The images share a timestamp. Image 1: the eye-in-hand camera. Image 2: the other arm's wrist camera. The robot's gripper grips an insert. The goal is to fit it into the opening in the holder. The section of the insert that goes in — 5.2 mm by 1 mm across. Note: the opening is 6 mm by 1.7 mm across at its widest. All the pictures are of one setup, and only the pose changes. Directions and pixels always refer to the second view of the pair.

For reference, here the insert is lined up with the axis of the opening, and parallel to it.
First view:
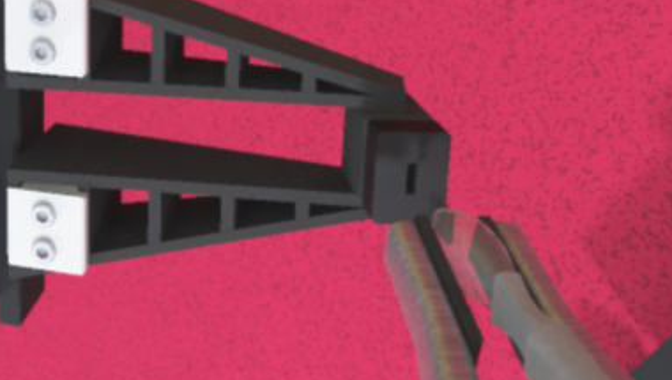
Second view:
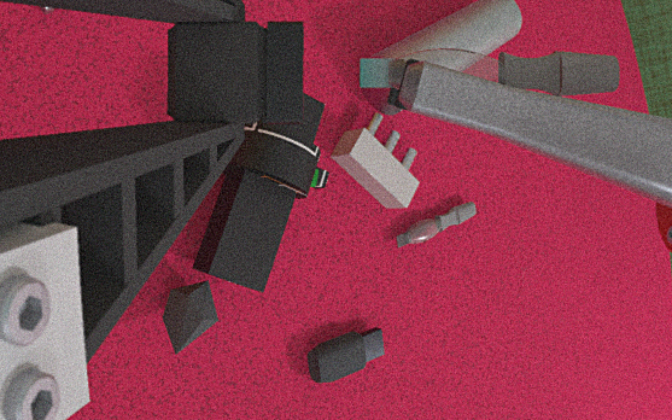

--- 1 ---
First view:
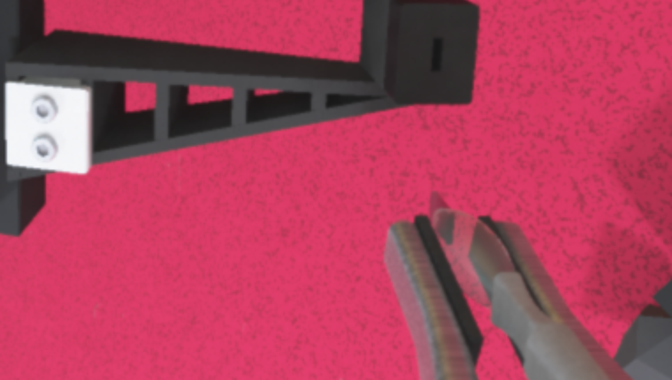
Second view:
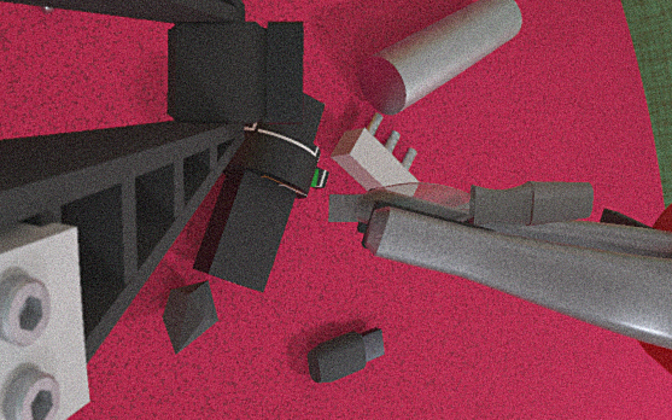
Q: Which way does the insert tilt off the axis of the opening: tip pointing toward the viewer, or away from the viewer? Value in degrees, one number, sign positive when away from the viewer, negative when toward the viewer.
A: 0

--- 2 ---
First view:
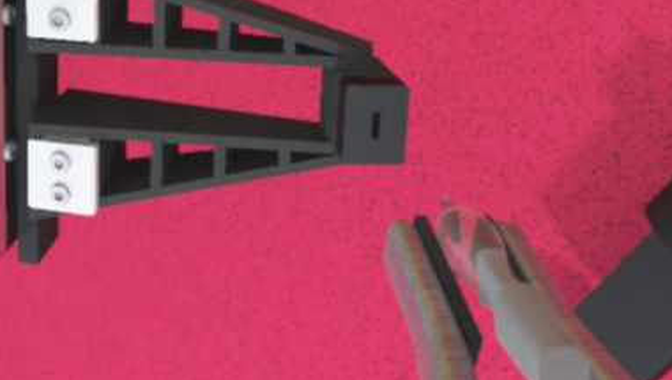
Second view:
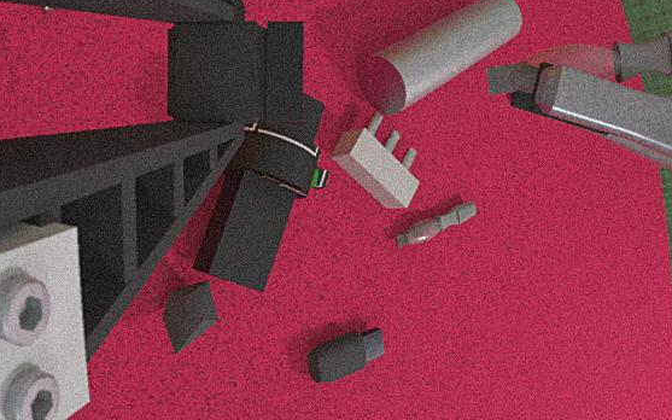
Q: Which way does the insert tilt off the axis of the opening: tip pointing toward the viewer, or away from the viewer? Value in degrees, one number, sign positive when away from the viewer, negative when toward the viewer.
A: 9
